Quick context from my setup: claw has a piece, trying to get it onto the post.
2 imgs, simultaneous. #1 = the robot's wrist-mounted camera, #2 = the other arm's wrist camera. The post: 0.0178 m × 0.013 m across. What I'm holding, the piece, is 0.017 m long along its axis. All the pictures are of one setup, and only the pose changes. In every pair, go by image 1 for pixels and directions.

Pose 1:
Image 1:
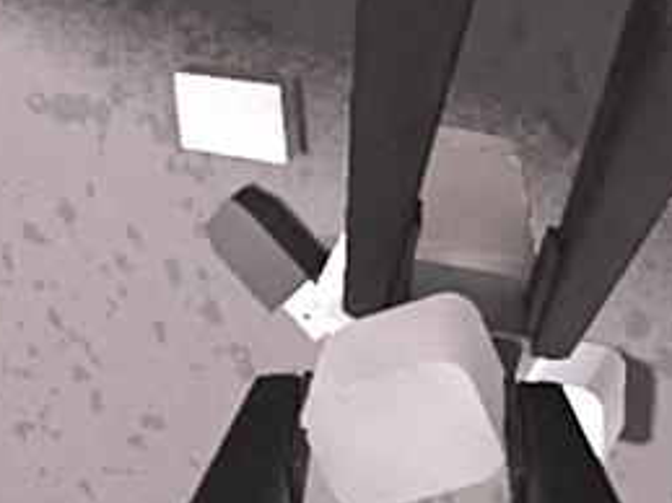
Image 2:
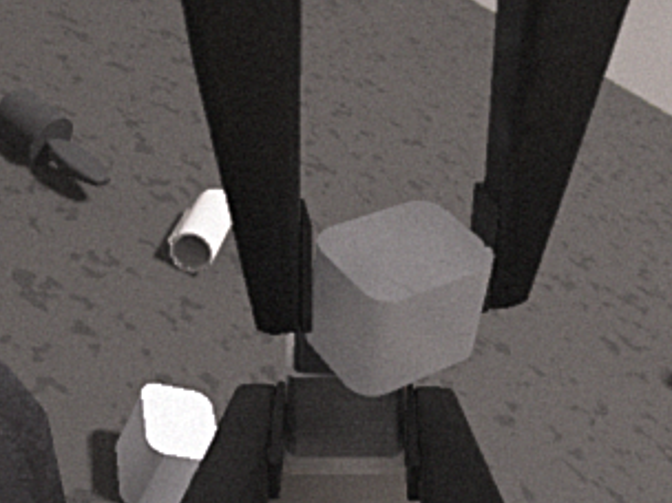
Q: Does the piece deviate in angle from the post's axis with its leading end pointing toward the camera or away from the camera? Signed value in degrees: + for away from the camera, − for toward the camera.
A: 4

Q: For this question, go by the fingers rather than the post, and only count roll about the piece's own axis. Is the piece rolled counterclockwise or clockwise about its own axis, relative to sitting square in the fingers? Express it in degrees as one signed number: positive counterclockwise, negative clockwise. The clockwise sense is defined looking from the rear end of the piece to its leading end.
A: 23
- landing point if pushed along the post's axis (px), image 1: (414, 356)
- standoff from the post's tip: 1.7 mm

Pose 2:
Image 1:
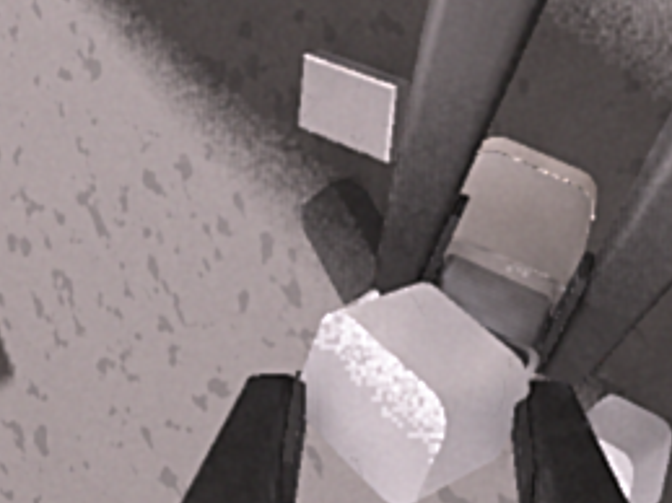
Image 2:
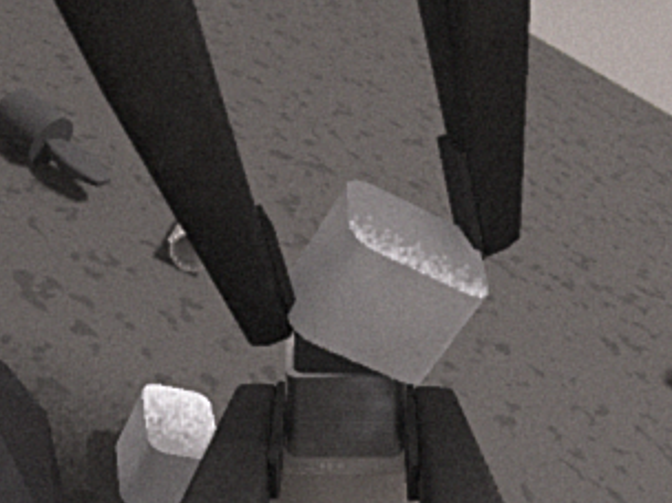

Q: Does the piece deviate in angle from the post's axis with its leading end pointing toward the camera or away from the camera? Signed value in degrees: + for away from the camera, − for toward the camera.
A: 0

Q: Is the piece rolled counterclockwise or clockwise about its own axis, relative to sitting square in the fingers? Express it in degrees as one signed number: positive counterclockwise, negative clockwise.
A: -24
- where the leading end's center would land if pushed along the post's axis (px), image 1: (461, 350)
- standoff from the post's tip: 5.5 mm

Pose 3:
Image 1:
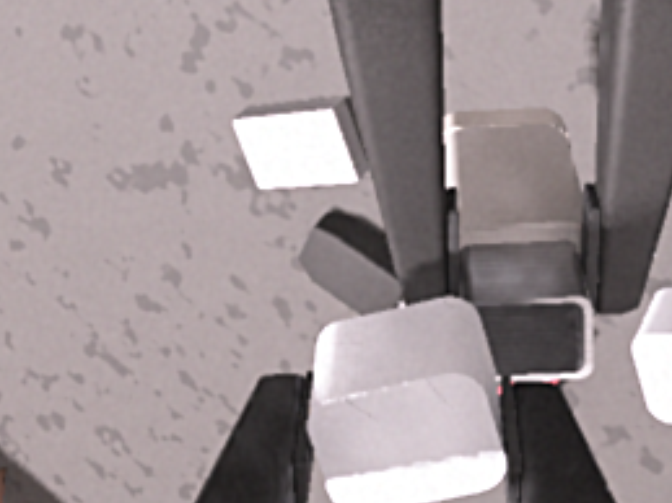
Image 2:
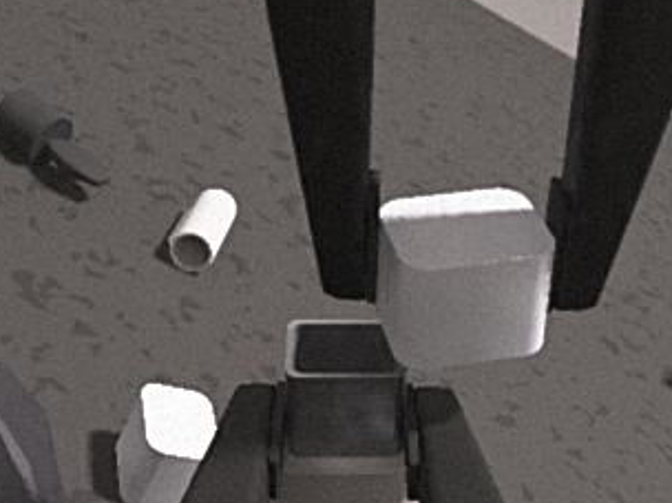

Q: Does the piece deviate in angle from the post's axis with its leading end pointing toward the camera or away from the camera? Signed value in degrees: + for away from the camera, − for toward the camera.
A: 0

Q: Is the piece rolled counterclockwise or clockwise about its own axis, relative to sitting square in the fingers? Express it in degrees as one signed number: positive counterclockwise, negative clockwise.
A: 16
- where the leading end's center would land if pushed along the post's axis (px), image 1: (408, 343)
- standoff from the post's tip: 4.4 mm

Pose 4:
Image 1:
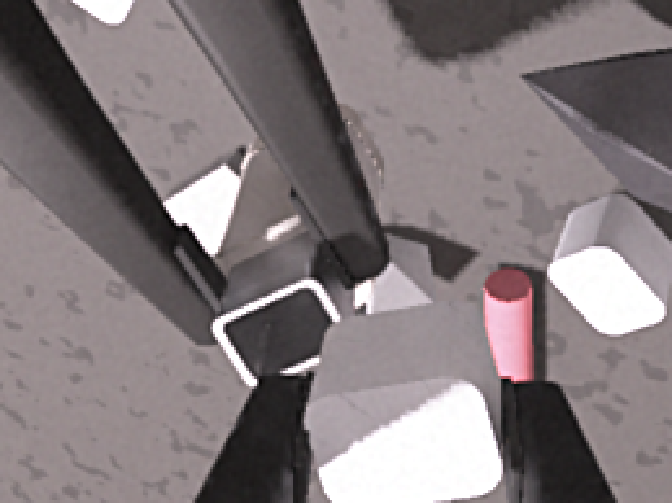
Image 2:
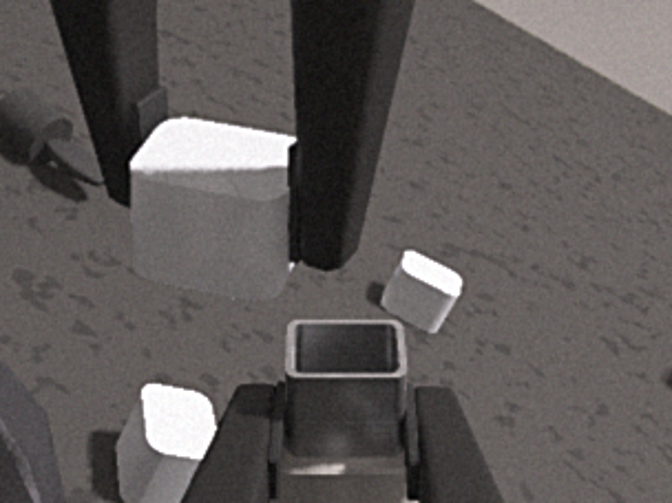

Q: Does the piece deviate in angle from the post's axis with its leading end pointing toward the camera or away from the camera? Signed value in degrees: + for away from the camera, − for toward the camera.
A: -1

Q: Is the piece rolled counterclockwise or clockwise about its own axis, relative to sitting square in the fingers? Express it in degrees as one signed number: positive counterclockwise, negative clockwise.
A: 15
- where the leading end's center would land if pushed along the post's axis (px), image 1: (413, 311)
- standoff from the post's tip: 12.8 mm

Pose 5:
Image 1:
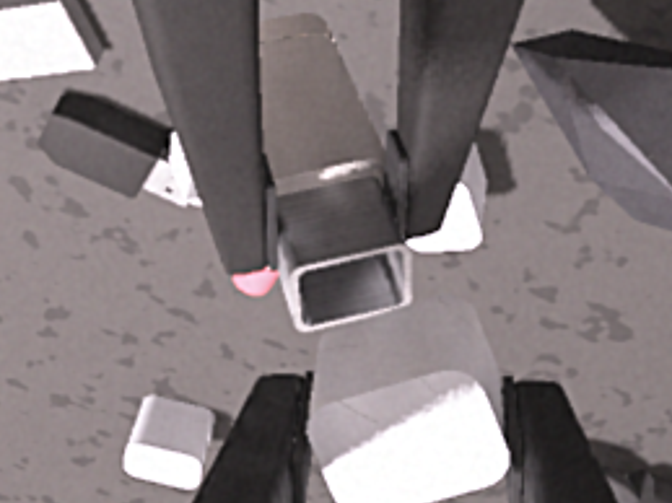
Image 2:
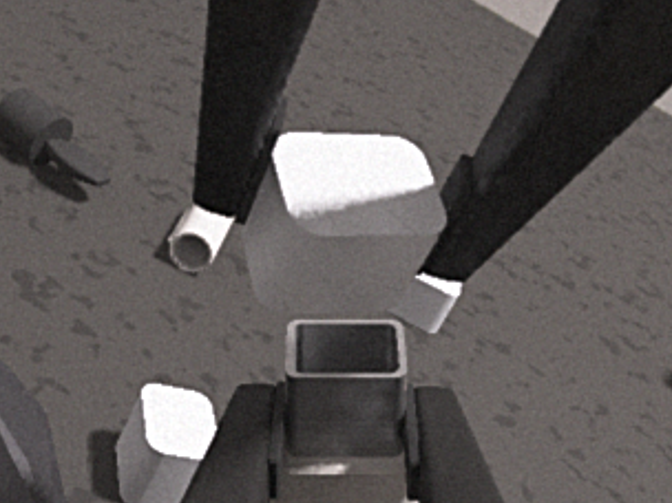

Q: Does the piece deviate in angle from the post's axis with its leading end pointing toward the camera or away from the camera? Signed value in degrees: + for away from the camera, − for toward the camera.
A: 19

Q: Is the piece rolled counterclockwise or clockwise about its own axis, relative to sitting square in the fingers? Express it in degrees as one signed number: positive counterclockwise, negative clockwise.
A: 21
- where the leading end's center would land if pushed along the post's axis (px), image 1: (377, 284)
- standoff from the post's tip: 15.3 mm

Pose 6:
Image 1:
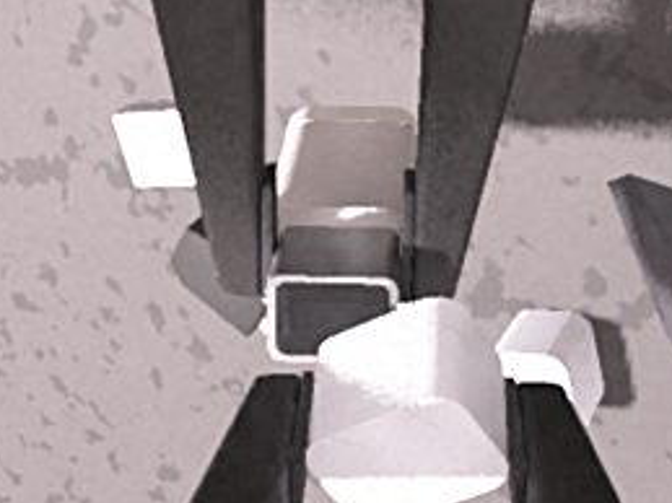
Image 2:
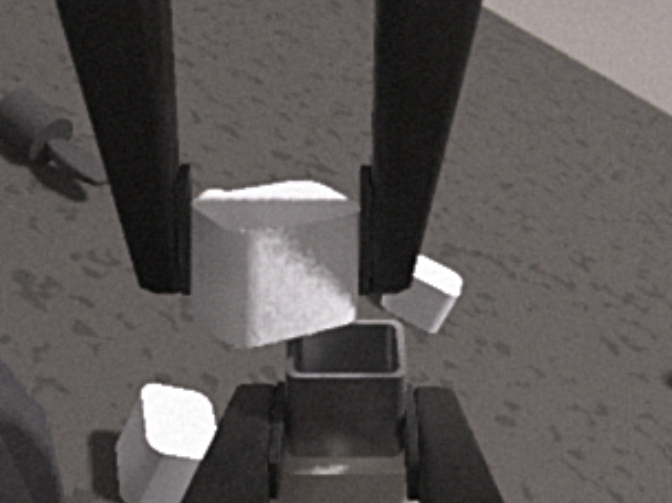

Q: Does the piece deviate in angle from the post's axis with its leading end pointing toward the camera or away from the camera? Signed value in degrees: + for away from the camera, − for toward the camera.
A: -14

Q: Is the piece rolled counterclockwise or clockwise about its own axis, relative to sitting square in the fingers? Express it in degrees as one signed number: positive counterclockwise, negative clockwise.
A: 32
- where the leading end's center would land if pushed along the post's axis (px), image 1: (411, 348)
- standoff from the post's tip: 3.0 mm
